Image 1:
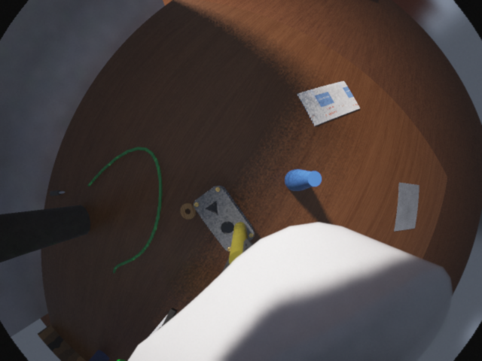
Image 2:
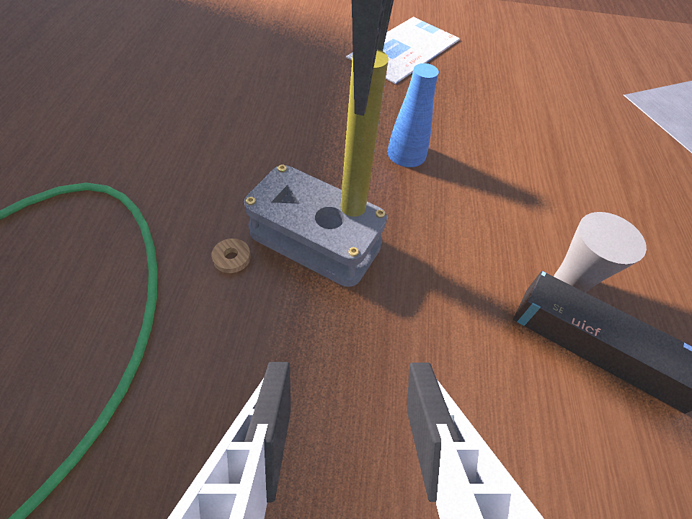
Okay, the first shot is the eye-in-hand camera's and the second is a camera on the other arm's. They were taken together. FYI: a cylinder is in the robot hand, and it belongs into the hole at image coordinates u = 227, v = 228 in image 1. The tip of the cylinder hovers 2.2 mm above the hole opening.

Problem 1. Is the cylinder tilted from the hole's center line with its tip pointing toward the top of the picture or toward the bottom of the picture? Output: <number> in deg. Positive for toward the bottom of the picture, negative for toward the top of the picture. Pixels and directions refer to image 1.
0
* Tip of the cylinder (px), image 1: (240, 227)
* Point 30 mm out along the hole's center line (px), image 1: (225, 234)
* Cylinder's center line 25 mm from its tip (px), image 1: (240, 233)
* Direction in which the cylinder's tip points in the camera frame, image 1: [0.00, 0.02, 1.00]
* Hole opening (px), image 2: (329, 217)
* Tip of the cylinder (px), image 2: (353, 206)
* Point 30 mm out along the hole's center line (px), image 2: (331, 182)
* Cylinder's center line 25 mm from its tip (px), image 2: (356, 177)
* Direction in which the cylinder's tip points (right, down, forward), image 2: [-0.07, 0.58, 0.81]
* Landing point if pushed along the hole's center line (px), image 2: (352, 209)
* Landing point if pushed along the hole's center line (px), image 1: (240, 227)
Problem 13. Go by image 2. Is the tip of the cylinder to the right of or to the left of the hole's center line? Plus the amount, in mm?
13.7 mm right
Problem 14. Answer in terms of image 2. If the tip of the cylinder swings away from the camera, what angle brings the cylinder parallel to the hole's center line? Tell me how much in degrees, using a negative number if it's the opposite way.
0
